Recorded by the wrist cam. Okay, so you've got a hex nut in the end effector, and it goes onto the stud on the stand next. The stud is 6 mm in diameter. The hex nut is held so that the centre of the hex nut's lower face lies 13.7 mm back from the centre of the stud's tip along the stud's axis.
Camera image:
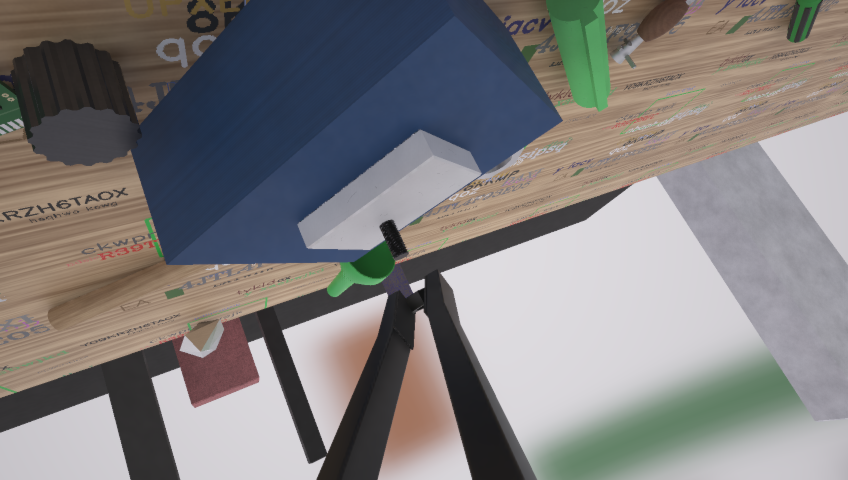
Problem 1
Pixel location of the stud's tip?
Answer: [401, 256]

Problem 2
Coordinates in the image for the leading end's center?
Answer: [417, 292]

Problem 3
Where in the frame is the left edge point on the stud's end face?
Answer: [394, 260]

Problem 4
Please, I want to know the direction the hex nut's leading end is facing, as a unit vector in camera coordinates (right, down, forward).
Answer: [-0.48, -0.85, 0.24]

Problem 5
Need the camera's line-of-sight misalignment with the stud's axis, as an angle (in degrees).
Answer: 75.3

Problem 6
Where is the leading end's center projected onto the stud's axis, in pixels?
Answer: [417, 292]

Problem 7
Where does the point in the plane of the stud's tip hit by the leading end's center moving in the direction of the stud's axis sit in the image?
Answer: [401, 257]

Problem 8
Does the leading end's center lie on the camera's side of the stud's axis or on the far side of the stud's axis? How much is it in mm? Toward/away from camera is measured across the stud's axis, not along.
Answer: 1.3 mm to the far side

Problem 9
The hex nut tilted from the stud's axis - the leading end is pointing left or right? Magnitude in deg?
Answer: 3.8° left

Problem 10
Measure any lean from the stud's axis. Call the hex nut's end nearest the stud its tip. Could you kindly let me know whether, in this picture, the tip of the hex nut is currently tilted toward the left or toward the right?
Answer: The tip is tilted toward the left.

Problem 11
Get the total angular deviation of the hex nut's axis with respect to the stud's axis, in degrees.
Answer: 4.1
